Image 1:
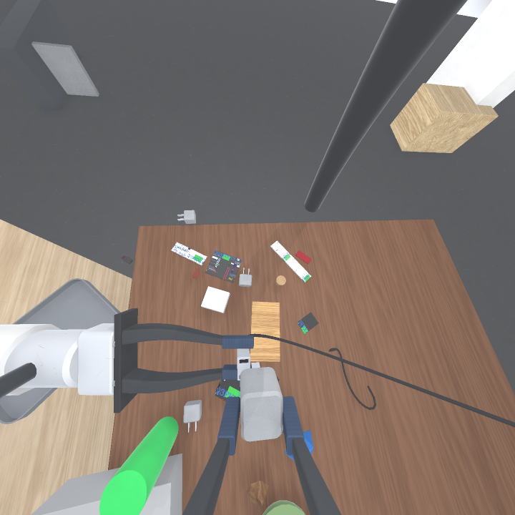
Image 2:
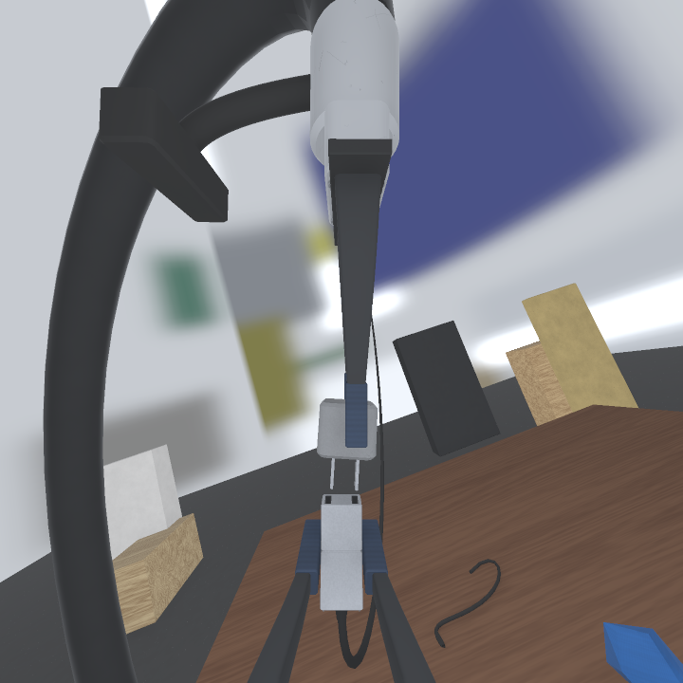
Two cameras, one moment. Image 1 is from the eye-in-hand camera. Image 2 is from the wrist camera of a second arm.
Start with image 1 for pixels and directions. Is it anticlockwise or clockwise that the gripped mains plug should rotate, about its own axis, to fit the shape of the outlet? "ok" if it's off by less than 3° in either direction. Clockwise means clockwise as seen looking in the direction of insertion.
ok
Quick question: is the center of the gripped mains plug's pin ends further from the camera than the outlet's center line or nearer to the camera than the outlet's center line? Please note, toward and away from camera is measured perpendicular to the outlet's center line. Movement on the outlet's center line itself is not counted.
Further
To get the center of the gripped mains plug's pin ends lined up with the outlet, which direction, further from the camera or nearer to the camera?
Nearer
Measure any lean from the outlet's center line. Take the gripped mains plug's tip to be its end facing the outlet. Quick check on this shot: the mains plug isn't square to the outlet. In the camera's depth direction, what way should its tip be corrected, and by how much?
Away from the camera, 3°
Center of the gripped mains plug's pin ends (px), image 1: (255, 370)
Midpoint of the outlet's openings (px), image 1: (243, 368)
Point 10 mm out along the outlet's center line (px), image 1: (244, 376)
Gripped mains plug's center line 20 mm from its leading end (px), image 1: (258, 388)
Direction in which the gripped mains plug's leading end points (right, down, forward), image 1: [-0.11, -0.04, 0.99]
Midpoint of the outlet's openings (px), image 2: (341, 499)
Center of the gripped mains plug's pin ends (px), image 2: (343, 487)
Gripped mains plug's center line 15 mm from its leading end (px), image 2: (345, 457)
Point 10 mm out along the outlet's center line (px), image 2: (341, 477)
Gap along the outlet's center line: 1.4 mm
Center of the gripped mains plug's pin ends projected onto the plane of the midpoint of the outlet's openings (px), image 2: (343, 490)
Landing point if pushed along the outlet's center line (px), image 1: (255, 369)
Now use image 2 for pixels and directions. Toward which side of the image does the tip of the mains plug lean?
Left
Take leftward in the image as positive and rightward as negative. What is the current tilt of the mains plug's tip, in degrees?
3°
